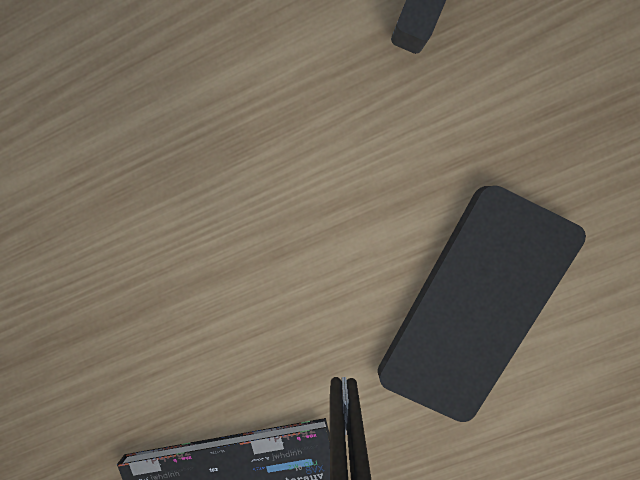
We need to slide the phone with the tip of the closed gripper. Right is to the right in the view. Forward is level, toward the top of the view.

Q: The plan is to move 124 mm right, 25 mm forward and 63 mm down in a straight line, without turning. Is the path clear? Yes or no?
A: Yes
